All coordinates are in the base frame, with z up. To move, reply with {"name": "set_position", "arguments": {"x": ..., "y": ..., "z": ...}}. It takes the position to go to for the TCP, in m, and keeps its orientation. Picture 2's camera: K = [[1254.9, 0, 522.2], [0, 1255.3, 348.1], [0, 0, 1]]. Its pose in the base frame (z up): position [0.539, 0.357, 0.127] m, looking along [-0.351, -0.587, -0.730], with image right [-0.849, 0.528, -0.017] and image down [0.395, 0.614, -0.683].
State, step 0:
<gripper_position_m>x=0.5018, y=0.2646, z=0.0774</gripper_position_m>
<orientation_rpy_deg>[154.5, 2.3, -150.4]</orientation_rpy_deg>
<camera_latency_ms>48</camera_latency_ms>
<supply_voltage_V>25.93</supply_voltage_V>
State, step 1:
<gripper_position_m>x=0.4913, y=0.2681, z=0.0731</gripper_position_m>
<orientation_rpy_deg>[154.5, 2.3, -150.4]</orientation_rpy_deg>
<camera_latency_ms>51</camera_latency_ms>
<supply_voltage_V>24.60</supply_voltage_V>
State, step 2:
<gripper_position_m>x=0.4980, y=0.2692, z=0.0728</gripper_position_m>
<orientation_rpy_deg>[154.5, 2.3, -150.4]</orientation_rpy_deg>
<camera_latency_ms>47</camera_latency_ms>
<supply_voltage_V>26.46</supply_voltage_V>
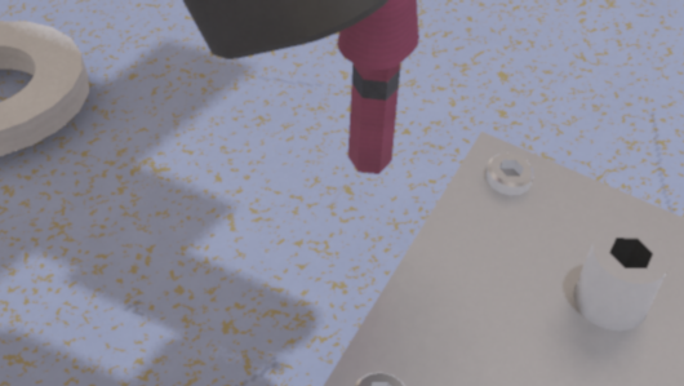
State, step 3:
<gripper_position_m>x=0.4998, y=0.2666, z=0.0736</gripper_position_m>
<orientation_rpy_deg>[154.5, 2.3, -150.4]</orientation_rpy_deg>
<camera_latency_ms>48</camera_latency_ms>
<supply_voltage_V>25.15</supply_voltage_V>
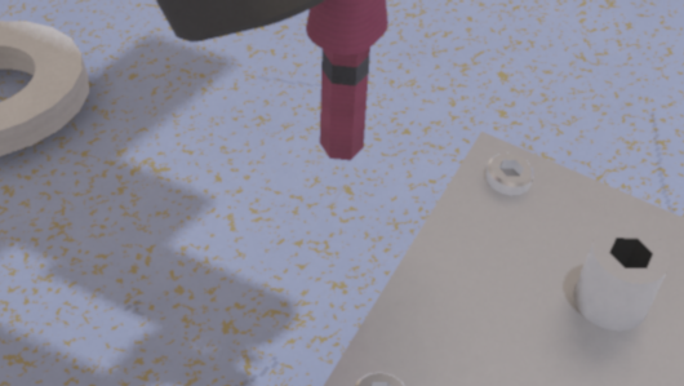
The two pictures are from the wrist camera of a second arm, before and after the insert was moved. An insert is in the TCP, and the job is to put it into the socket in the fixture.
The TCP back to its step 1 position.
{"name": "set_position", "arguments": {"x": 0.4913, "y": 0.2681, "z": 0.0731}}
